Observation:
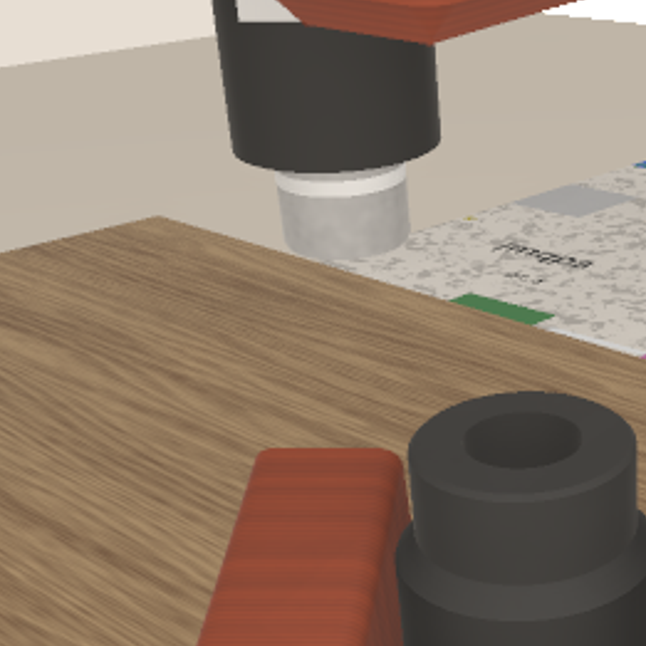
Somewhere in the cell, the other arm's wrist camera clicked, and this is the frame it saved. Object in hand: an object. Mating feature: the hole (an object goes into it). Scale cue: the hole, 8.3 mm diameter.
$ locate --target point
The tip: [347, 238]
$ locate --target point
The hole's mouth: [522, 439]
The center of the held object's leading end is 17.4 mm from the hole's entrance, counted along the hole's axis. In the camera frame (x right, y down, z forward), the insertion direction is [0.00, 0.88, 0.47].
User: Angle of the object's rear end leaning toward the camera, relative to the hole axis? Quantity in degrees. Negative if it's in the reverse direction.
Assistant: 0
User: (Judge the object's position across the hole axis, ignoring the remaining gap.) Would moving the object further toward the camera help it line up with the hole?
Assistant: No
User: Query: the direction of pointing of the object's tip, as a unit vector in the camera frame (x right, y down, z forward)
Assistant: [0.00, 0.88, 0.47]
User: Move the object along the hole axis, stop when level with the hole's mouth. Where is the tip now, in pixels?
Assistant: [374, 498]
